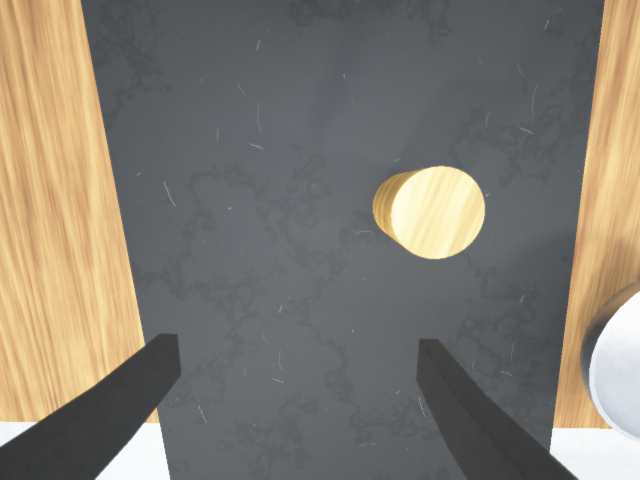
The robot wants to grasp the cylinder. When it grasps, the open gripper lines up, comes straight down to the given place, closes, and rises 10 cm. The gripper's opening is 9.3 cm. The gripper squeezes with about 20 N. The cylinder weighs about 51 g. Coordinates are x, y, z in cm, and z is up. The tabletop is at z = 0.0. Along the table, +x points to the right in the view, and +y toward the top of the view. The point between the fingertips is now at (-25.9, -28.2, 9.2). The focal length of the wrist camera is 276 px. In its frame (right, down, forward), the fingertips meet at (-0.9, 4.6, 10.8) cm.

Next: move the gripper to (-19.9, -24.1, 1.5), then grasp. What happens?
It's held firmly, and lifts cleanly.

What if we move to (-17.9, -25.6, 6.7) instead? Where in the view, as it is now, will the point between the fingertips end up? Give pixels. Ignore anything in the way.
(478, 273)

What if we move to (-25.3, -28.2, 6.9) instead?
(314, 328)

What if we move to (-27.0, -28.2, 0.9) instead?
(293, 284)

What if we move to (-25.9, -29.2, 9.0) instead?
(298, 376)

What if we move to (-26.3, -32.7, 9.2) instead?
(289, 453)

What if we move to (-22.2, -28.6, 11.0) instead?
(405, 400)

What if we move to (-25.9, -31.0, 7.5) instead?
(302, 388)
